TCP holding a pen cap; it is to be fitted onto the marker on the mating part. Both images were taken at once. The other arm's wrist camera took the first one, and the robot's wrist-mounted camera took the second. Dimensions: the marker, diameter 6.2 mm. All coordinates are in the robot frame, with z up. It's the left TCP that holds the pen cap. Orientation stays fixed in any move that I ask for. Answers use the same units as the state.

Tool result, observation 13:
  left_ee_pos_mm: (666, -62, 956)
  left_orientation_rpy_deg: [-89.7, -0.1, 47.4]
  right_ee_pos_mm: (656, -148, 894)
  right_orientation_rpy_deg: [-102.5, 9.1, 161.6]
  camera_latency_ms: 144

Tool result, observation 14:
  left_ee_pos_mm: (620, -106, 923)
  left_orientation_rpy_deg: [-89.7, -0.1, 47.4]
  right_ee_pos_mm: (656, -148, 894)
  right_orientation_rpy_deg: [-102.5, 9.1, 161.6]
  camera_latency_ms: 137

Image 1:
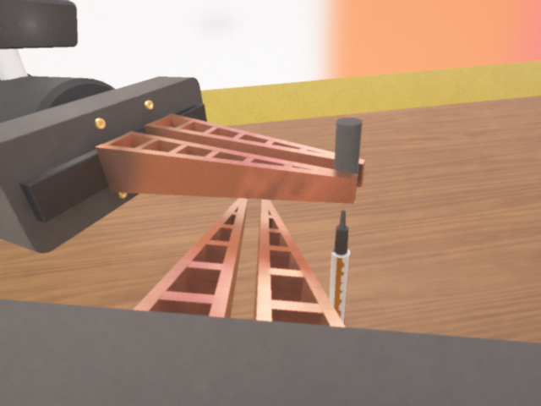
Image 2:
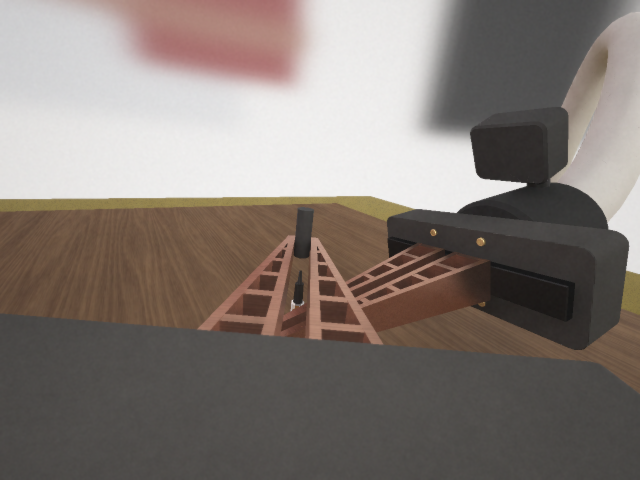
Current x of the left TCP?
620

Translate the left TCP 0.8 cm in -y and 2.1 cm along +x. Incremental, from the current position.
(21, -8, 0)
